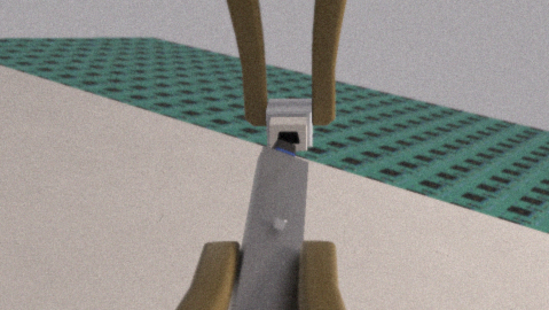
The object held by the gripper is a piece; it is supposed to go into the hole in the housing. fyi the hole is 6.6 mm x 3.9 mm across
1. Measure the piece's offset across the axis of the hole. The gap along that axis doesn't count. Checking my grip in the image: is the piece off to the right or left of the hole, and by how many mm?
Left, 0.6 mm
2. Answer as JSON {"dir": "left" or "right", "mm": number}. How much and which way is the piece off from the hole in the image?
{"dir": "left", "mm": 0.6}
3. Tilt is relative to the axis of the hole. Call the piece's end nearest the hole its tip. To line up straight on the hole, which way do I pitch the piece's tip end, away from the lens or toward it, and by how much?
Away from the lens, 12°
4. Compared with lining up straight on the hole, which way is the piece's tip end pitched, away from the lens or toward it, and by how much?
Toward the lens, 12°
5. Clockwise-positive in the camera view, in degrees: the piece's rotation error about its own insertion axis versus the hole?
23°
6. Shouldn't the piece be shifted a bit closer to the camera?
No
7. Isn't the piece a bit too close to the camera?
Yes
